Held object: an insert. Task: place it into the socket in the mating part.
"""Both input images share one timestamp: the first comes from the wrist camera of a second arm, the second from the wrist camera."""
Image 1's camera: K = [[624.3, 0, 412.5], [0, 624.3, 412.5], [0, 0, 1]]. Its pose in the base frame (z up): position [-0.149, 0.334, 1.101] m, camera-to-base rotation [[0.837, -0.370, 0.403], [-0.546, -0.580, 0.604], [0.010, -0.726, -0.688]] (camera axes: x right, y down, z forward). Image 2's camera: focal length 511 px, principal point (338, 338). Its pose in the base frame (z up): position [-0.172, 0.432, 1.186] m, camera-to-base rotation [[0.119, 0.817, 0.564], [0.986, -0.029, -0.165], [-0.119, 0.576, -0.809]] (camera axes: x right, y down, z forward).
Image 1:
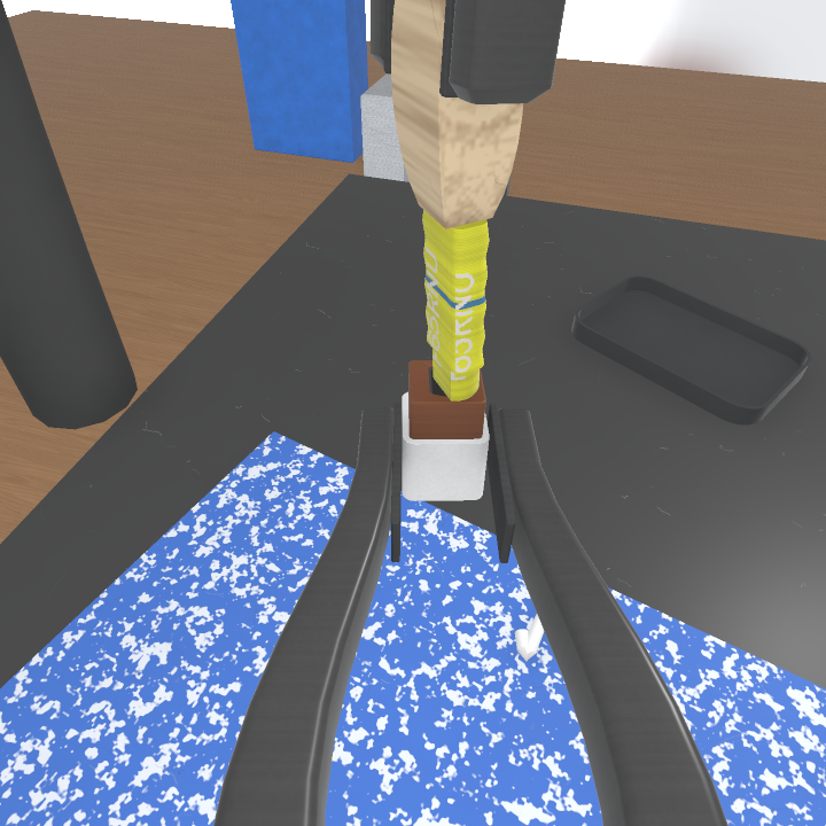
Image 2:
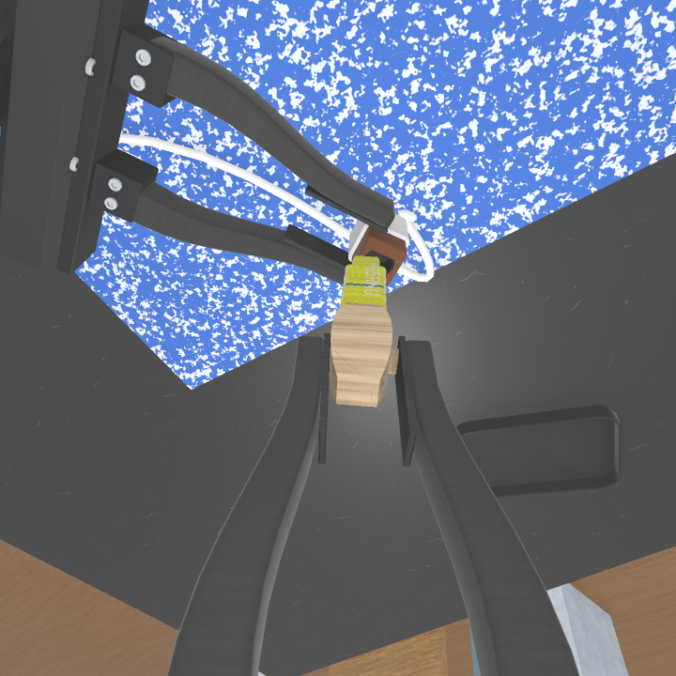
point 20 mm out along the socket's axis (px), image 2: (380, 291)

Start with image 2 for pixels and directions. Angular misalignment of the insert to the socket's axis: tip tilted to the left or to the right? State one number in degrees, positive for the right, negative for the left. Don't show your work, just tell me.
2

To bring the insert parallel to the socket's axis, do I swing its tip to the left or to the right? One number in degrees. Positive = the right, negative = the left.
-2

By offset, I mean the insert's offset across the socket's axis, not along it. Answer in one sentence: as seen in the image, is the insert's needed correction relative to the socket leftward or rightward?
Its needed correction is rightward.

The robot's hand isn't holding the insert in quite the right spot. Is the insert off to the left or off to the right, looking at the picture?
It's off to the left.
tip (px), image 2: (366, 263)
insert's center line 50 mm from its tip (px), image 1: (454, 139)
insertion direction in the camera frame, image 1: [-0.01, 0.78, 0.62]
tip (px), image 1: (454, 385)
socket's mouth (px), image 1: (445, 379)

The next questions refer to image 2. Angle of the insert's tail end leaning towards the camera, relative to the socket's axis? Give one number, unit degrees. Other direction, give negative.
4

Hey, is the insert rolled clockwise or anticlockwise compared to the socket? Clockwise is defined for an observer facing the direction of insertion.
anticlockwise

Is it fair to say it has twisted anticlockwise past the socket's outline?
Yes
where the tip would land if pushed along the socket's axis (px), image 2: (366, 260)
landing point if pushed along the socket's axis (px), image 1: (453, 392)
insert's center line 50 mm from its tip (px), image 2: (361, 336)
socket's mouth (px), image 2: (379, 262)
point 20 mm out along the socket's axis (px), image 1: (450, 297)
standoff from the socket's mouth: 1.8 mm

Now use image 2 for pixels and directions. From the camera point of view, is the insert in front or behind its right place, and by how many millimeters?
In front, 1.0 mm

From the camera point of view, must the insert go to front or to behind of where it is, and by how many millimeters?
To behind, 1.0 mm
